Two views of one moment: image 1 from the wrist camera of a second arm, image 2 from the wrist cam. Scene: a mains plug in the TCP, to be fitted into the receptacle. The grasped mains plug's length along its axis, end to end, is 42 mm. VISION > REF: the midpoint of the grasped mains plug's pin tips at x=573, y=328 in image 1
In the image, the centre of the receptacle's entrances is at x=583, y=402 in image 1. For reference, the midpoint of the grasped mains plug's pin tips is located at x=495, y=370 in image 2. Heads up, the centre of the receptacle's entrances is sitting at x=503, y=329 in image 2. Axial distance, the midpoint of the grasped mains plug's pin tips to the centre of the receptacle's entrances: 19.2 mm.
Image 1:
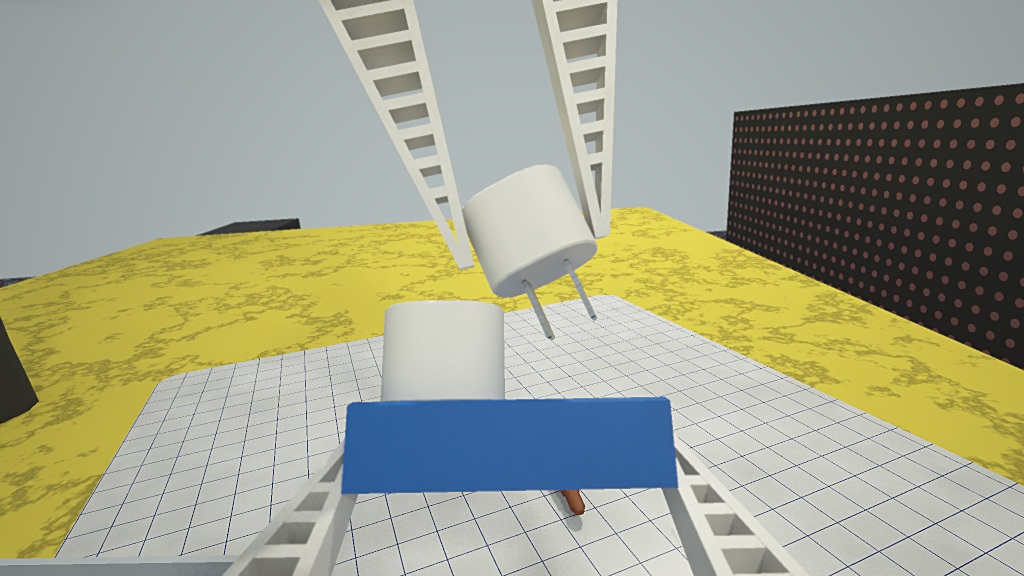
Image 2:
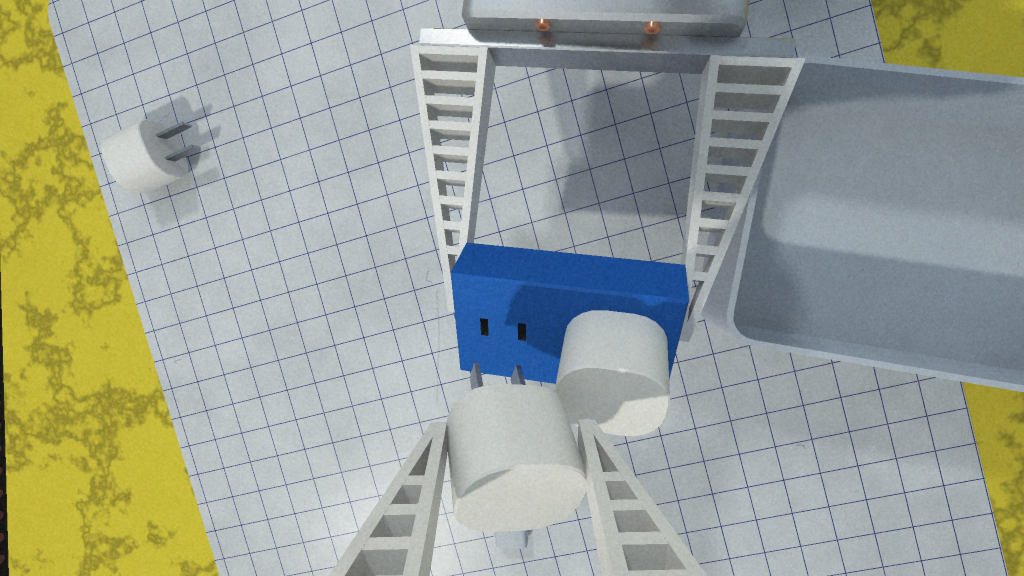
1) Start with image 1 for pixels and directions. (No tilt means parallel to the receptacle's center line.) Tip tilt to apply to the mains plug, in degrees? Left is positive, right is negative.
+22°
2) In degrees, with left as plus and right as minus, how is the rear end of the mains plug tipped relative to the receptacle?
+22°
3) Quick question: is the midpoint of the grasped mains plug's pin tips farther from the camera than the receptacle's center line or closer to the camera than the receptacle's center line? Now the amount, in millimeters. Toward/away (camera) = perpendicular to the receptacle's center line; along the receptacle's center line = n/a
1.0 mm closer
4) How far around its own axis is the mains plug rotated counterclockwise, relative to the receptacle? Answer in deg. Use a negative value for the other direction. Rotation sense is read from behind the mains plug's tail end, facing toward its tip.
-16
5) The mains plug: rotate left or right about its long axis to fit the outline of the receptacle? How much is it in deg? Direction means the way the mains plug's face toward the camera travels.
16 degrees right
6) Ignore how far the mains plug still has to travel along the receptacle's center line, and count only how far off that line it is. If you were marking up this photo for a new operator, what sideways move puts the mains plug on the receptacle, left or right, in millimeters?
Right, 1.7 mm
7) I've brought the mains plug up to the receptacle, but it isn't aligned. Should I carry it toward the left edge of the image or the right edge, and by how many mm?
The right edge, 1.7 mm
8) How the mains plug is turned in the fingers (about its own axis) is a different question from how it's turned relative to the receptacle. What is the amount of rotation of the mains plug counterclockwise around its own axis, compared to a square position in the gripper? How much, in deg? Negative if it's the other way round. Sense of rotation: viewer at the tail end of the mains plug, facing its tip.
-16
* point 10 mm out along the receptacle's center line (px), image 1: x=581, y=363
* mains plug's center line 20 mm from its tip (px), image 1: x=542, y=264
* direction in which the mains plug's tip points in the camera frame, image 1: [0.39, 0.88, -0.26]
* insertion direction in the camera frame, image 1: [0.02, 0.96, -0.27]
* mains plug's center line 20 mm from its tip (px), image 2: x=506, y=425
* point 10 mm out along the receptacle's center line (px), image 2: x=496, y=350
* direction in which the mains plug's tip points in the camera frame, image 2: [-0.18, -0.60, 0.78]
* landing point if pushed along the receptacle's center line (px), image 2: x=508, y=328
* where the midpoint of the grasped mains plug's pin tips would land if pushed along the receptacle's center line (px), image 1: x=576, y=402
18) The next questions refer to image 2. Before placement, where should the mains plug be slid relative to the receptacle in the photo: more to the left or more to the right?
It should be slid more to the left.
